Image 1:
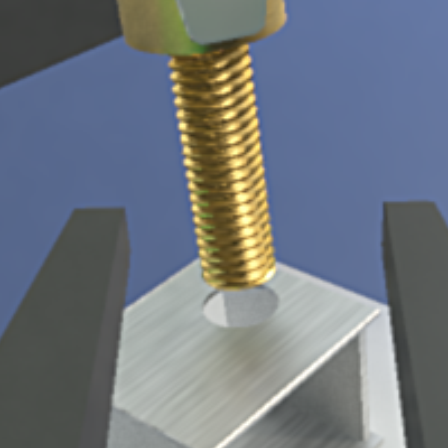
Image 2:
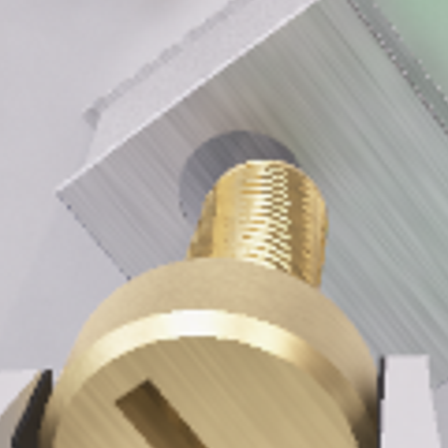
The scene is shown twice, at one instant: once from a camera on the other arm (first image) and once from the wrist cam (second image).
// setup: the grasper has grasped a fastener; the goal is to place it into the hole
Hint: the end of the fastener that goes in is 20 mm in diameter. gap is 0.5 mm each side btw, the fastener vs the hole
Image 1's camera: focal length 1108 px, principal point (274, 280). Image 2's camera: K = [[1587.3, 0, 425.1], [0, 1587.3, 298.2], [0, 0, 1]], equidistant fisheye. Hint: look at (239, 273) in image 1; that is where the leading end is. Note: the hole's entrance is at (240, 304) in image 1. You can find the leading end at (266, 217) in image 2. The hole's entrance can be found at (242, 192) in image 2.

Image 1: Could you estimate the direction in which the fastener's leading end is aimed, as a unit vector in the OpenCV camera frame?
[0.11, 0.86, 0.50]
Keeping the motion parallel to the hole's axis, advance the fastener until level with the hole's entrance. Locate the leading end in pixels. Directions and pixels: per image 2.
(265, 191)
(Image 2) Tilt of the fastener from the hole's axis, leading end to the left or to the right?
right
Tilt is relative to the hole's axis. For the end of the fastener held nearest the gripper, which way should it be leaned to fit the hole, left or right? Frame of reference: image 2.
right
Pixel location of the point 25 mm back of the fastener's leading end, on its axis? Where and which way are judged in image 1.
(227, 188)
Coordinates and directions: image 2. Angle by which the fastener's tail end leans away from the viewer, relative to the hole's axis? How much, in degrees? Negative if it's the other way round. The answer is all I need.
0
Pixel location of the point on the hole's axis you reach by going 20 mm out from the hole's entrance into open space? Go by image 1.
(233, 242)
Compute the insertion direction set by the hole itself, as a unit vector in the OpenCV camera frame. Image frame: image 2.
[-0.11, -0.38, 0.92]
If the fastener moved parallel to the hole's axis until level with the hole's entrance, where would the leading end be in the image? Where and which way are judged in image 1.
(244, 311)
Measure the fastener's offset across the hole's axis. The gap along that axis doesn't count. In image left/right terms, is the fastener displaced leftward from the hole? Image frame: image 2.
No
